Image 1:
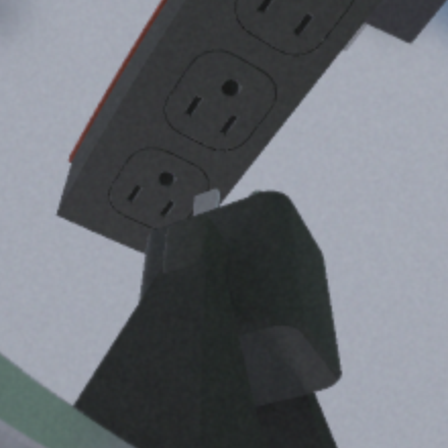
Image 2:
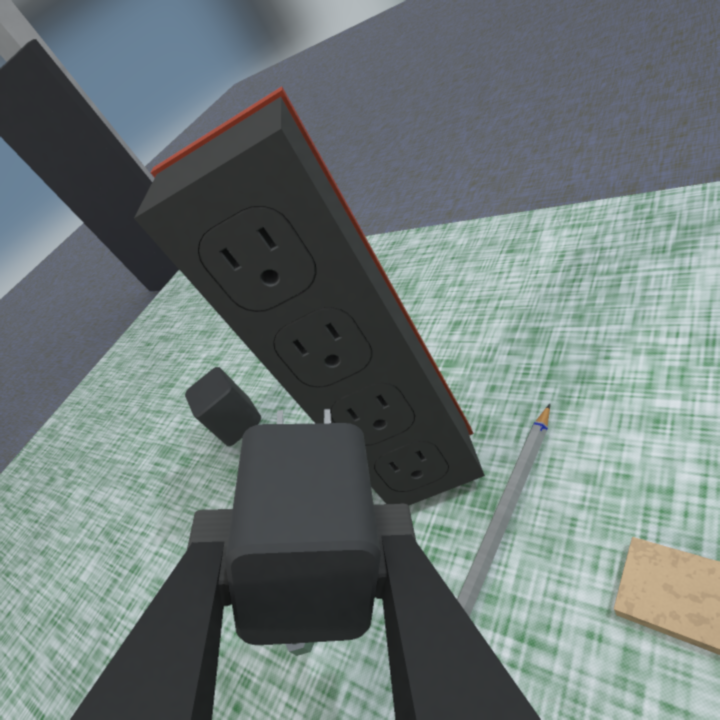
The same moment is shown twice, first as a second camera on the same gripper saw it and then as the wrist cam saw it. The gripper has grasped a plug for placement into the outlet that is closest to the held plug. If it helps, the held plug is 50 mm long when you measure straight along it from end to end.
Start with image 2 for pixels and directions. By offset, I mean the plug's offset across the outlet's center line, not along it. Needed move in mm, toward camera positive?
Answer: -1.7 mm
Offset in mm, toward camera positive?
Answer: 1.7 mm
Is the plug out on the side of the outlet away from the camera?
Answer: No
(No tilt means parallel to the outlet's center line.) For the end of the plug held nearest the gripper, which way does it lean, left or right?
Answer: left
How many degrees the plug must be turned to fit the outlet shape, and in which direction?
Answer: 31° counterclockwise
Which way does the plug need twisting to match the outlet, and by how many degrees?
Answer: Counterclockwise, 31°
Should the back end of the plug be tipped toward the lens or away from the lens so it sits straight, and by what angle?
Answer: Away from the lens, 5°
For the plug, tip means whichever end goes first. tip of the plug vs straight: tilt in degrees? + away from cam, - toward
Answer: +5°
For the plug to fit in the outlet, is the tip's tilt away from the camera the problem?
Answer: Yes
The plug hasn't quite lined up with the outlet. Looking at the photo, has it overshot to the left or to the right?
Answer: It has overshot to the left.
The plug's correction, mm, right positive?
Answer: 8.2 mm
